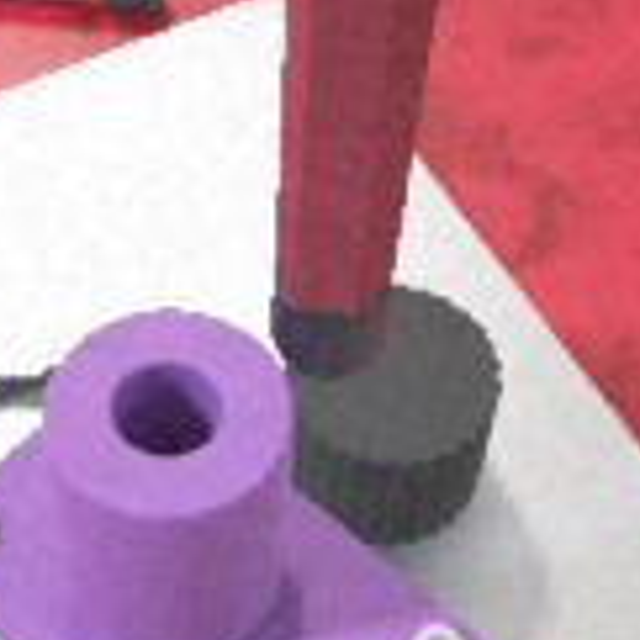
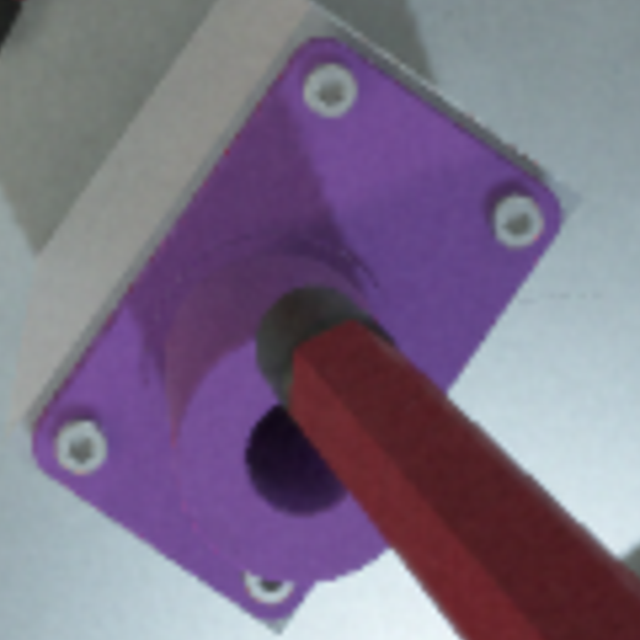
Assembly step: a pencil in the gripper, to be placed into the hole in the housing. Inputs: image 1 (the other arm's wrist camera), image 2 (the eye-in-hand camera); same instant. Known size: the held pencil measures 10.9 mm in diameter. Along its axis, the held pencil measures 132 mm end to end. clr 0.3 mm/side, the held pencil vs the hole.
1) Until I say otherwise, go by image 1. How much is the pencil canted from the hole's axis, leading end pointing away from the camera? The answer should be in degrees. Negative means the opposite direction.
+7
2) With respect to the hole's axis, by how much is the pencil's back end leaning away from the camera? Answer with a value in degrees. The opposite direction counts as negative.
-7
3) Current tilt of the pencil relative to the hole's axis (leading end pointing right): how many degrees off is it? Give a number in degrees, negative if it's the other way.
+1
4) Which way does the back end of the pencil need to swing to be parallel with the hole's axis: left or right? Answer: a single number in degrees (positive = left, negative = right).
-1
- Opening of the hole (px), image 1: (167, 407)
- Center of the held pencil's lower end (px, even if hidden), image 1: (326, 333)
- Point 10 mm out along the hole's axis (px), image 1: (166, 352)
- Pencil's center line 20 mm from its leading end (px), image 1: (337, 224)
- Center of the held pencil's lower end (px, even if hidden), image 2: (310, 341)
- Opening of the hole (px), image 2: (303, 455)
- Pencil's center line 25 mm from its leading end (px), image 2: (383, 424)
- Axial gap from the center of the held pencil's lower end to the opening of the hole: 15.1 mm
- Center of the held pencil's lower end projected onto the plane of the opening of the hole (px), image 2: (294, 302)
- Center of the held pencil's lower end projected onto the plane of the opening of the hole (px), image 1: (317, 417)
